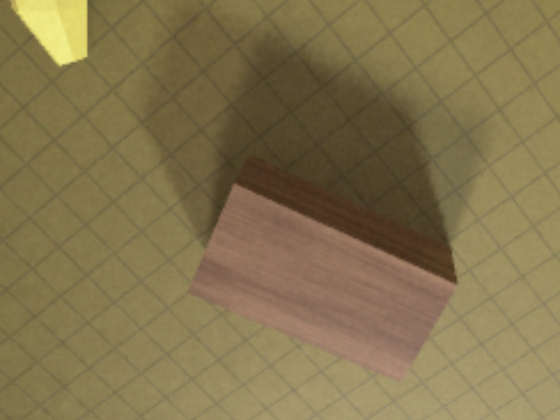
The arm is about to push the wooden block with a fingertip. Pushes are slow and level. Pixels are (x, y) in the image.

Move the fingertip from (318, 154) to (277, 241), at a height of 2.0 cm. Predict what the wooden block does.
It slides, and turns counterclockwise by about 30° (seen from above).
